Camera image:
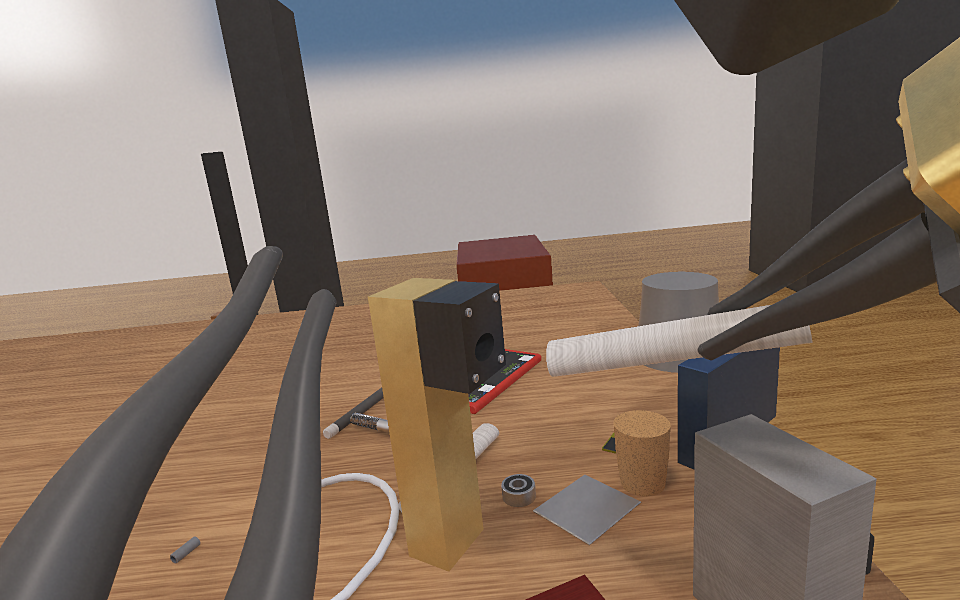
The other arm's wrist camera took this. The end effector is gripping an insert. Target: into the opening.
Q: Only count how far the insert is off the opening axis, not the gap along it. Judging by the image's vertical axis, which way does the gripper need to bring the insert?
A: Up
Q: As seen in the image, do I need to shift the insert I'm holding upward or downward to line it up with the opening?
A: upward
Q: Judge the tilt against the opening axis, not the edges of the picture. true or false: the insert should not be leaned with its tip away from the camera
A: false
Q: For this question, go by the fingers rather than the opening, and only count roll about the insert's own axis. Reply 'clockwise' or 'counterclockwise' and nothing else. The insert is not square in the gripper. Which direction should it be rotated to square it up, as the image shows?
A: clockwise
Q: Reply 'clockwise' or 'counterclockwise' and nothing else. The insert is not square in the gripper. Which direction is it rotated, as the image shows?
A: counterclockwise
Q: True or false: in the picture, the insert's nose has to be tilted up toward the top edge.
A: True
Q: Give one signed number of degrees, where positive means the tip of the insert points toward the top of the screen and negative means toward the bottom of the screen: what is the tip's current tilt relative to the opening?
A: -15
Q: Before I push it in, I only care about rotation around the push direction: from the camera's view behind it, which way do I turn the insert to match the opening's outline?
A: Clockwise
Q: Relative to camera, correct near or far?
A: Near
